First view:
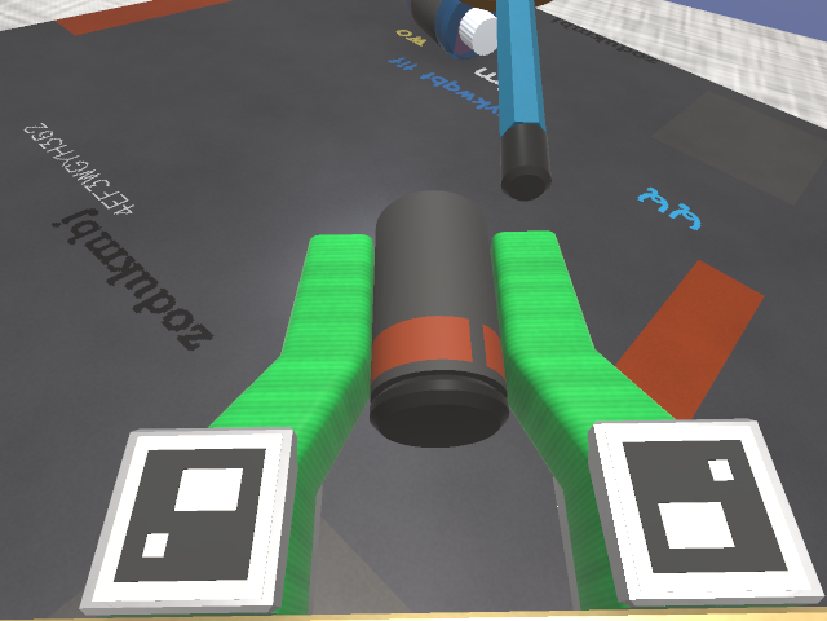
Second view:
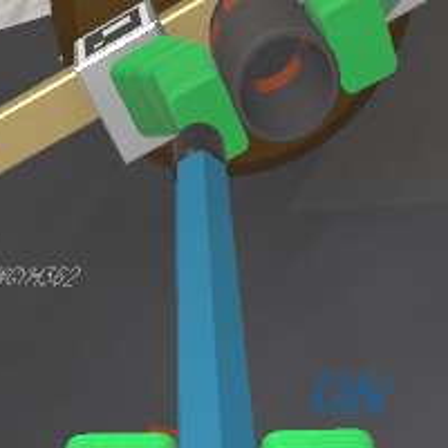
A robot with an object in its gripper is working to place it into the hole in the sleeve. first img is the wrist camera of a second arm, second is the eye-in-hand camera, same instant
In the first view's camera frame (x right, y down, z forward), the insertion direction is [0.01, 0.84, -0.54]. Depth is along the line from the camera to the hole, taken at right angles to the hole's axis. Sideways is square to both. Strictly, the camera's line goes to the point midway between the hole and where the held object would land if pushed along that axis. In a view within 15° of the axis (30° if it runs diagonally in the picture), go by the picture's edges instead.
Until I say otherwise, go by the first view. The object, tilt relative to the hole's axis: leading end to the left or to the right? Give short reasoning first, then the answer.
Leading end at [526, 188]
50 mm back along its center line: [515, 10]
If it were straight, that would be at [495, 19]
The difference has a component of 20.6 px to the right
At about 4.89 px/mm, that's 20.6 / 4.89 = 4.2 mm
Its back end leans asin(4.2 / 50) = 5° that way, so its leading end points to the left
=> Left
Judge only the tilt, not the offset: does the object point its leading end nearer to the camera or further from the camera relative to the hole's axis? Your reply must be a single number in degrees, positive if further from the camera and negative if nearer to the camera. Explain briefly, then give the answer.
Leading end at [526, 188]
50 mm back along its center line: [515, 10]
If it were straight, that would be at [495, 19]
The difference has a component of 5.9 px nearer to the camera
At about 4.76 px/mm, that's 5.9 / 4.76 = 1.2 mm
Its back end leans asin(1.2 / 50) = 1° that way, so its leading end points further from the camera
=> 1
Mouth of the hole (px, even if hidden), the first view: [431, 229]
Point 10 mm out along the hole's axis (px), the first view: [429, 183]
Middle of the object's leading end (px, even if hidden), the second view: [199, 146]
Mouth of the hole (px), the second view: [286, 88]
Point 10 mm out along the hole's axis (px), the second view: [298, 111]
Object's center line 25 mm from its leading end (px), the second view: [202, 219]
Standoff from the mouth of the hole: 7.3 mm
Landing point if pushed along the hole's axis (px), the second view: [194, 129]
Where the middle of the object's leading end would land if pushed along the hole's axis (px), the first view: [532, 222]
